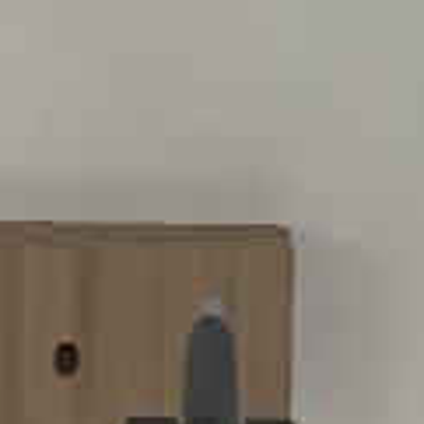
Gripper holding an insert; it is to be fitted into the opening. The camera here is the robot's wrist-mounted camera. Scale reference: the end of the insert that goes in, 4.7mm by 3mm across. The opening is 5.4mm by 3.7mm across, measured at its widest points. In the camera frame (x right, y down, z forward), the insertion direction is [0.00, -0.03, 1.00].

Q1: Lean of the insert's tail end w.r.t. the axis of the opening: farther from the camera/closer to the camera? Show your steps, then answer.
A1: If it were straight, the insert would be seen about 17° from end-on
It's seen about 20° from end-on
Its tail end leans 20 - 17 = 3° farther from the camera, so its tip points closer to the camera
Final answer: farther
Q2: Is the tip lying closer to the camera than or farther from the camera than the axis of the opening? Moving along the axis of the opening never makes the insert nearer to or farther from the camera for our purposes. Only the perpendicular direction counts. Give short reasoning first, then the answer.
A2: Tip at [211, 314], opening at [65, 360]
Gap along the axis ≈ 22.9 mm
Pushed straight in, it lands at [212, 266]
Its miss has a component of 119.1 px closer to the camera
Scale that way ≈ 6.58 px/mm
Offset = 119.1 / 6.58 = 18.1 mm
Final answer: closer
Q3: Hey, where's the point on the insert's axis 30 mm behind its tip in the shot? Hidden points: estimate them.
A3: [210, 408]
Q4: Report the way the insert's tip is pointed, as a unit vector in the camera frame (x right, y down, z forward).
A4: [0.00, -0.07, 1.00]
